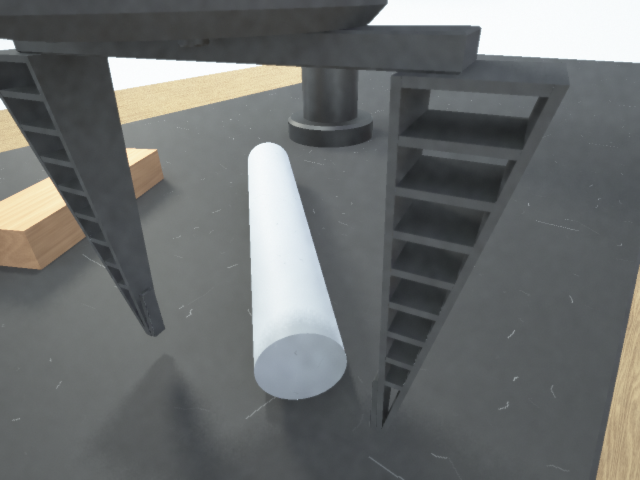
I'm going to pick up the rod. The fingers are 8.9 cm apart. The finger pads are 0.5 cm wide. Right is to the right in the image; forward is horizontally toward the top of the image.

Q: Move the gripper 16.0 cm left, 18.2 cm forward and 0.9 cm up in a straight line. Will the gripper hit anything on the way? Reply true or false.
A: true
